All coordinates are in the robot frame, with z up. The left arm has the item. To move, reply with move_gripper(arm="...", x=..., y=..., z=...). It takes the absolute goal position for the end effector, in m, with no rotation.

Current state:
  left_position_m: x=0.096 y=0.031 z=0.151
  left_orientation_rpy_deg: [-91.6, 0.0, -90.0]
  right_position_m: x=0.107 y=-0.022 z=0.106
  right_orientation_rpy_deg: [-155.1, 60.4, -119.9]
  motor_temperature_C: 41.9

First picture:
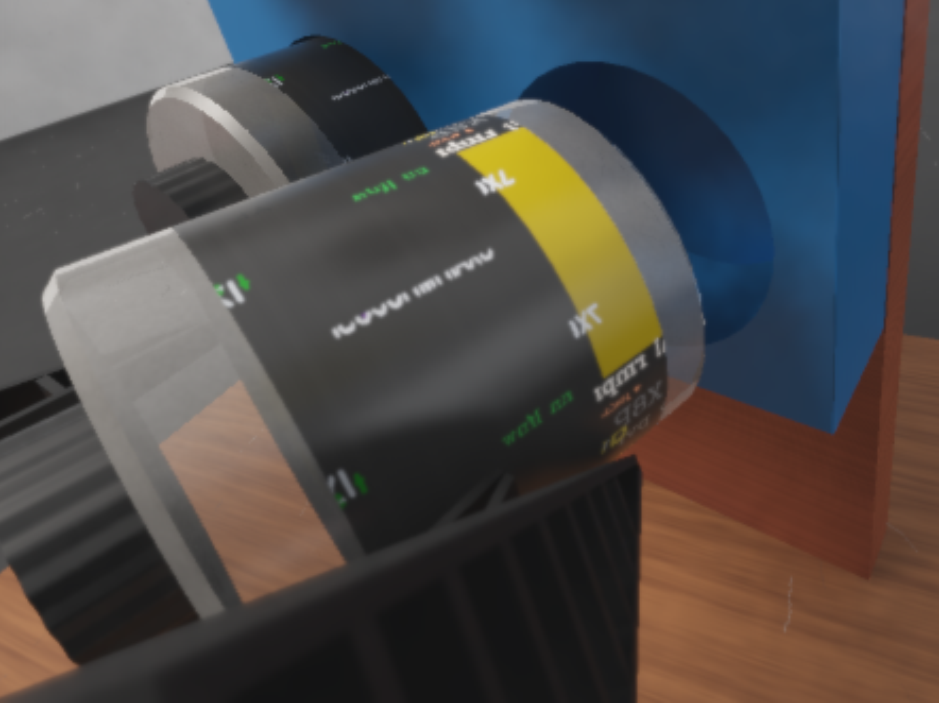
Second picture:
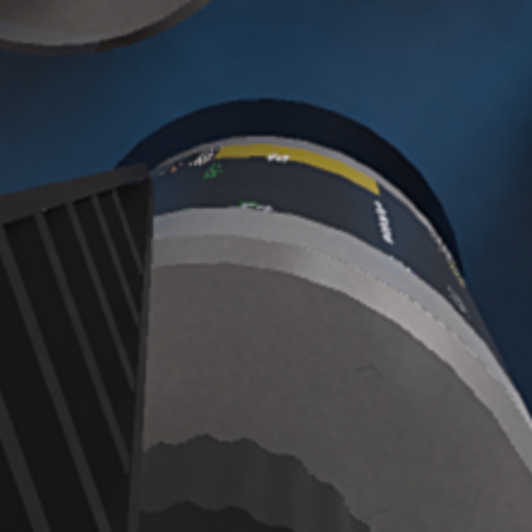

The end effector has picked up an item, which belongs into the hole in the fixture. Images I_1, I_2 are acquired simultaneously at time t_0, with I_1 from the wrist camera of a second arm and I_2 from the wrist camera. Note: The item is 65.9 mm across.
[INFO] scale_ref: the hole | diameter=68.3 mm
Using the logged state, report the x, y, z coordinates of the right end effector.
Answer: x=0.107 y=-0.022 z=0.106
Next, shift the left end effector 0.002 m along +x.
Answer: move_gripper(arm="left", x=0.098, y=0.031, z=0.151)
